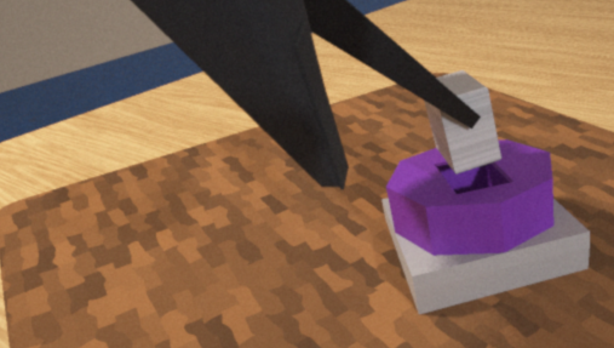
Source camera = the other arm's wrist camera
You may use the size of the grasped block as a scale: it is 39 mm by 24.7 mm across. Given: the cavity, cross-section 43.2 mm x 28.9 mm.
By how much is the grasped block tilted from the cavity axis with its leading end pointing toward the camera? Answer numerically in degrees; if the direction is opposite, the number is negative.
-3.1

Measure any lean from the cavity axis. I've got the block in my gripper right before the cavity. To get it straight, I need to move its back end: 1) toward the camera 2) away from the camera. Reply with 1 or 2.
2

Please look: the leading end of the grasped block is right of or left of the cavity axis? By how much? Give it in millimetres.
1 mm left

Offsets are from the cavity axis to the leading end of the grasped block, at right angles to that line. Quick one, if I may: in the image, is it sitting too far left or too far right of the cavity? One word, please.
left

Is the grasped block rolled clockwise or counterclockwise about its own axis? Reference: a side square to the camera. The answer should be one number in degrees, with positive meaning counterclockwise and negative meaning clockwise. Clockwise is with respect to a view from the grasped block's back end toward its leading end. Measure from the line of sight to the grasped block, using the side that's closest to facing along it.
12.1

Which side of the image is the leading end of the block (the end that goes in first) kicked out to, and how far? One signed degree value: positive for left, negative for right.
-6.2°

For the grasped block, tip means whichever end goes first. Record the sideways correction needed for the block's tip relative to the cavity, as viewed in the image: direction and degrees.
Left, 6.2°

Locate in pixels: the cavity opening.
(471, 172)

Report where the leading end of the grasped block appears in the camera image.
(467, 154)

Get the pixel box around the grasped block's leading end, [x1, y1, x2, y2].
[438, 136, 499, 173]

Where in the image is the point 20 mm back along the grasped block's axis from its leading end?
(459, 118)

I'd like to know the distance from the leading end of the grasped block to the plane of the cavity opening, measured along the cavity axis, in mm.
11

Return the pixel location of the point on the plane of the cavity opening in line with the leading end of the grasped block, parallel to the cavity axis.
(469, 172)

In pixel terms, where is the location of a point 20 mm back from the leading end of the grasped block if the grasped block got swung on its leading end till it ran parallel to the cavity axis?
(463, 117)
